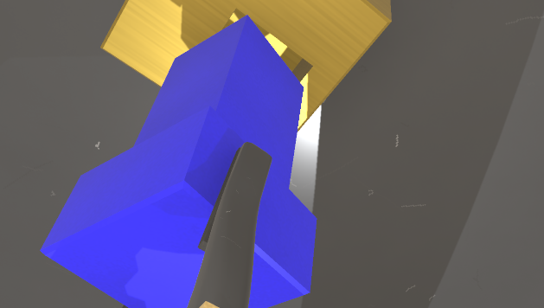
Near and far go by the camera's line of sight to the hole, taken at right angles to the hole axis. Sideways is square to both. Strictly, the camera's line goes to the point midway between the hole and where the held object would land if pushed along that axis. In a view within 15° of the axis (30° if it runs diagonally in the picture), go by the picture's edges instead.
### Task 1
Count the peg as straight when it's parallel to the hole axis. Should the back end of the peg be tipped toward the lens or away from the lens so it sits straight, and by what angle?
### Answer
Toward the lens, 8°

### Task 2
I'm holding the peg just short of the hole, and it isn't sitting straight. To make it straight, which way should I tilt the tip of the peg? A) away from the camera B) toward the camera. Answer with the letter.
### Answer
A

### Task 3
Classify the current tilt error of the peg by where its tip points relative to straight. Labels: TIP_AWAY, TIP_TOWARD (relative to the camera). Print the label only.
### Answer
TIP_TOWARD

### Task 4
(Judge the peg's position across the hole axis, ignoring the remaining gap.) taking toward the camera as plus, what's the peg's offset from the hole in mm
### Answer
+0.9 mm

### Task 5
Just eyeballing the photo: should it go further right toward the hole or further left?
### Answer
It should go further right.

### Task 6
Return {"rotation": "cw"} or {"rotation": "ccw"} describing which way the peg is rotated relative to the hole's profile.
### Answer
{"rotation": "cw"}

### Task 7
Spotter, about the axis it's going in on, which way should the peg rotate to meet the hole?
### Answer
Counterclockwise

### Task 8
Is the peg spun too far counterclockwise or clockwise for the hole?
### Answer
Clockwise

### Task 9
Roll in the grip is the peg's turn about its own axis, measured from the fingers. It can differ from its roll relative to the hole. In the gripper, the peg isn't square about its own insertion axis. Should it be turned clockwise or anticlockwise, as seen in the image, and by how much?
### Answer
anticlockwise, 20°

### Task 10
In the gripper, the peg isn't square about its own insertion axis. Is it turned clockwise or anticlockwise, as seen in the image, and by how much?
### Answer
clockwise, 20°

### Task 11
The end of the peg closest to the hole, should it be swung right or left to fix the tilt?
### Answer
It should be swung right.

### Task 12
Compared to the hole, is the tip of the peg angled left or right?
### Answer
Left.

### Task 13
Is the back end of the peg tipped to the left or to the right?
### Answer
right
